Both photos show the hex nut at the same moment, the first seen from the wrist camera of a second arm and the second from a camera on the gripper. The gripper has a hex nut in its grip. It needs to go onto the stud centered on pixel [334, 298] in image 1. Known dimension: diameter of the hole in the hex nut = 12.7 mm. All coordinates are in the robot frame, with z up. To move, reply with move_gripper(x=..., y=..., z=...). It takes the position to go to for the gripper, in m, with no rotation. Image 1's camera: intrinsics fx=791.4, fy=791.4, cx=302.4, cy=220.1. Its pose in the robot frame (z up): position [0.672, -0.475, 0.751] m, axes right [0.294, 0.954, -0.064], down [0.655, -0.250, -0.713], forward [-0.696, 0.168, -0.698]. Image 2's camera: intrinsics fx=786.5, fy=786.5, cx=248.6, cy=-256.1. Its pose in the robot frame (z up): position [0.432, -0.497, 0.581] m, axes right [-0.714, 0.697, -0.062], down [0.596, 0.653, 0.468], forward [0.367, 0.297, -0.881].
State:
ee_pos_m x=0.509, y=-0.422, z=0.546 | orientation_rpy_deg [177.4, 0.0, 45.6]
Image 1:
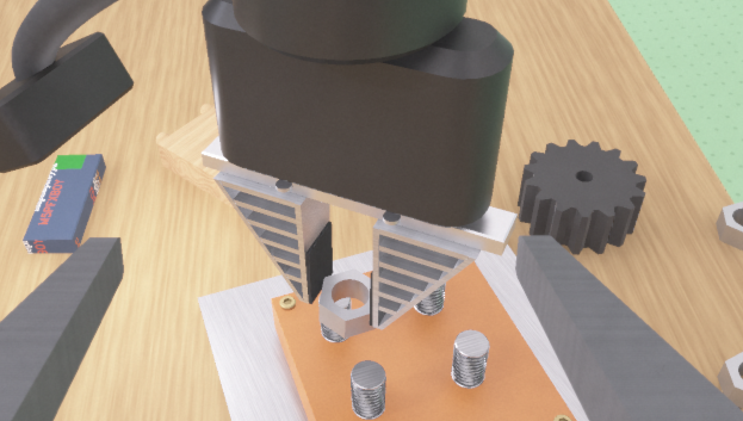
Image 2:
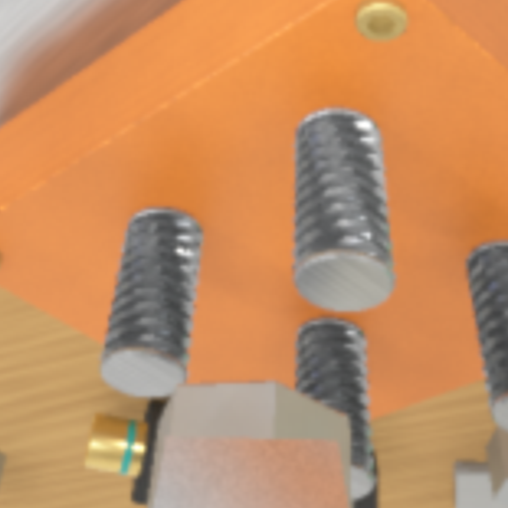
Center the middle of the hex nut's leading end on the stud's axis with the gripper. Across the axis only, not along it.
move_gripper(x=0.494, y=-0.423, z=0.546)
